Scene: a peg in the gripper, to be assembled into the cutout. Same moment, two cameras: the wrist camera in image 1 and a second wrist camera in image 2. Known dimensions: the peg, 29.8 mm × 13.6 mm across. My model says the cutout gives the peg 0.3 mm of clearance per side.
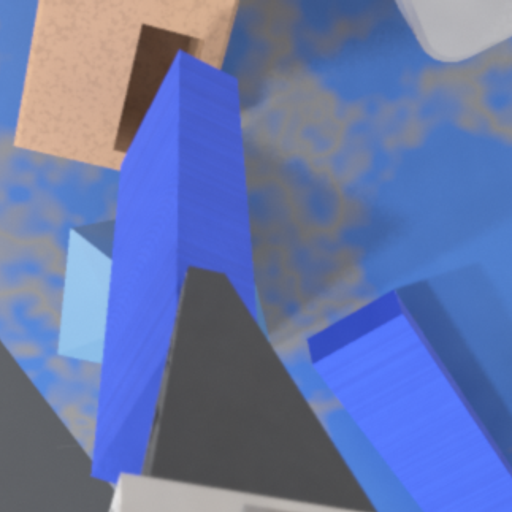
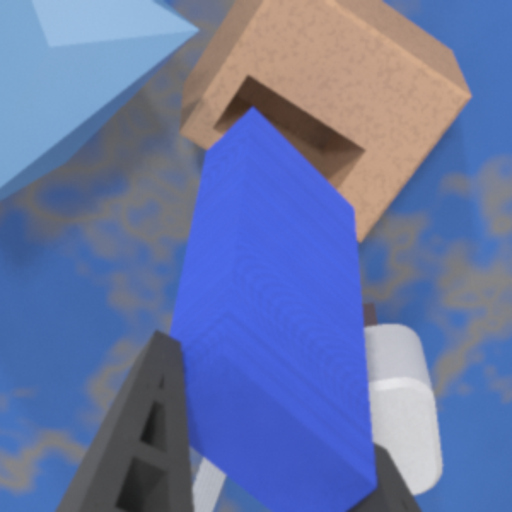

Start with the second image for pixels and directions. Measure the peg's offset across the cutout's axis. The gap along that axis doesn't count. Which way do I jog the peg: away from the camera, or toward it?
toward
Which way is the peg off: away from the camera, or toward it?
away
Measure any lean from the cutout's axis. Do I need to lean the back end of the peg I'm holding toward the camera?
No.
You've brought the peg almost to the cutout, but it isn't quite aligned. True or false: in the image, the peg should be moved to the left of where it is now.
False
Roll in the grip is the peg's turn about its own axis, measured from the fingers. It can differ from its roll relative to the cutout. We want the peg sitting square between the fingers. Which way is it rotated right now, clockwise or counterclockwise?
Right now it's rotated clockwise, by 12°.
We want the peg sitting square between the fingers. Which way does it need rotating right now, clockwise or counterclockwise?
It needs rotating counterclockwise, by 12°.
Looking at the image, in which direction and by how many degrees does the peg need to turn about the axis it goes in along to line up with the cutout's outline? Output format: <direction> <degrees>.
counterclockwise 12
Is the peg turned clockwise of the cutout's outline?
Yes.
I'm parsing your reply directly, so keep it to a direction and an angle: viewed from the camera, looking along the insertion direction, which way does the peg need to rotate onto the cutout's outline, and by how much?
counterclockwise 12°
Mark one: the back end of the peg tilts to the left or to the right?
left
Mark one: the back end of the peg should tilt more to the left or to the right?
right
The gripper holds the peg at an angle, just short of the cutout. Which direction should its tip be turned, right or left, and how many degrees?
Left, 3 degrees
